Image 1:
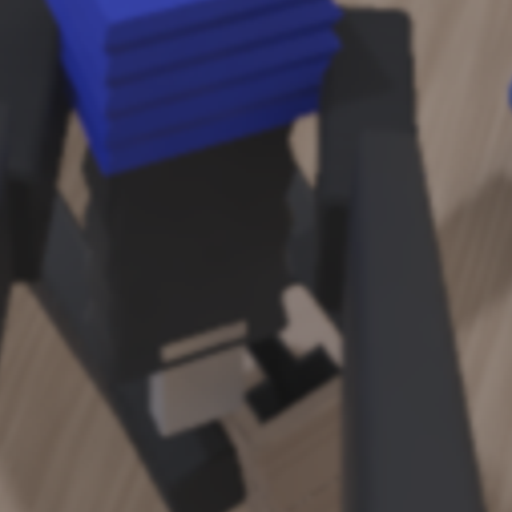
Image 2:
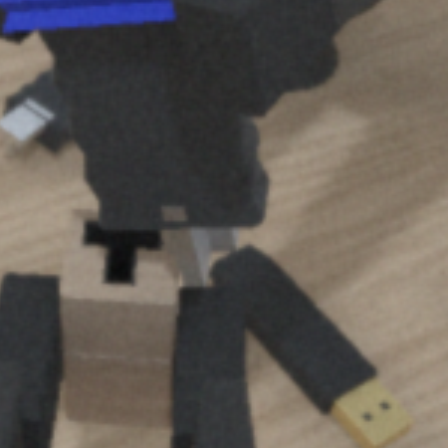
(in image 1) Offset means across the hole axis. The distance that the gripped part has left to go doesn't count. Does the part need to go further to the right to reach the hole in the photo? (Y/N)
Y
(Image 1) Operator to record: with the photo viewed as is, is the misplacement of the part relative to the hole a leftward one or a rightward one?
Leftward
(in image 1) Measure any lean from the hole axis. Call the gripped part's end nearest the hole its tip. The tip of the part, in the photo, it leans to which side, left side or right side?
left
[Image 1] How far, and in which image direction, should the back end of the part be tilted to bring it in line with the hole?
13° to the left
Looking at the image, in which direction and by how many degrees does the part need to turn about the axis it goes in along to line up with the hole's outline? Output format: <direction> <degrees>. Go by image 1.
counterclockwise 6
